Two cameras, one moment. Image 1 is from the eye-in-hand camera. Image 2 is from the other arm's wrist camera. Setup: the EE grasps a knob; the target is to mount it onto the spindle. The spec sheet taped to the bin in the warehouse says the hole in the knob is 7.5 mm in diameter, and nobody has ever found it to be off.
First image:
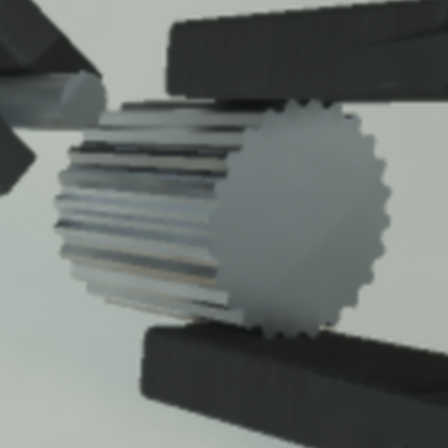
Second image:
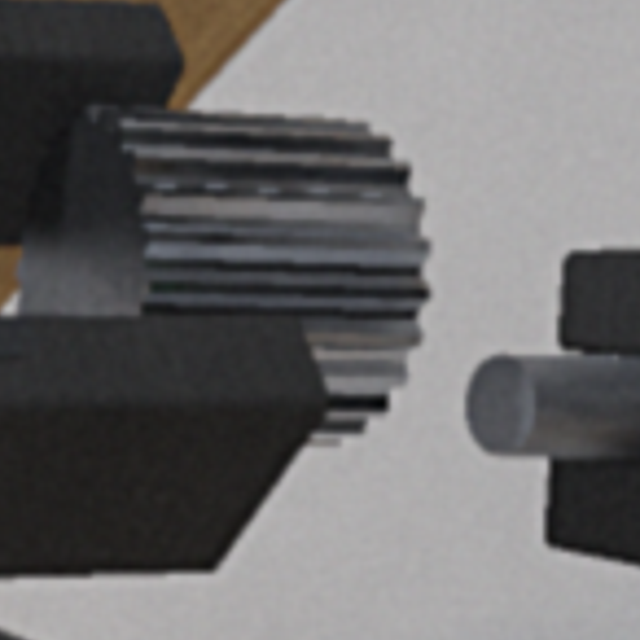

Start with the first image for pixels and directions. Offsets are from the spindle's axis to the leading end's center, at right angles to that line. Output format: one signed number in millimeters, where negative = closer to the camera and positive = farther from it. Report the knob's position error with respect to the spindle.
1.0

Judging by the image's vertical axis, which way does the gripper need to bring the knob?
Up

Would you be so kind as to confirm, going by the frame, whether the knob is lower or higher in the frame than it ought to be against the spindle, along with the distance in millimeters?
Lower, 11.8 mm
